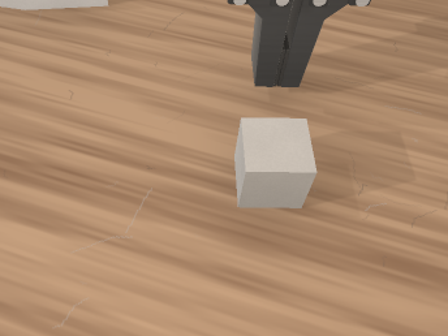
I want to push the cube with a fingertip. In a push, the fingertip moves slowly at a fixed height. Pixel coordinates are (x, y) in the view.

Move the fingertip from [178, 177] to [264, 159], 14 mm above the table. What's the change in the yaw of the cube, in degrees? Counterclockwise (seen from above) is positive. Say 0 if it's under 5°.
0
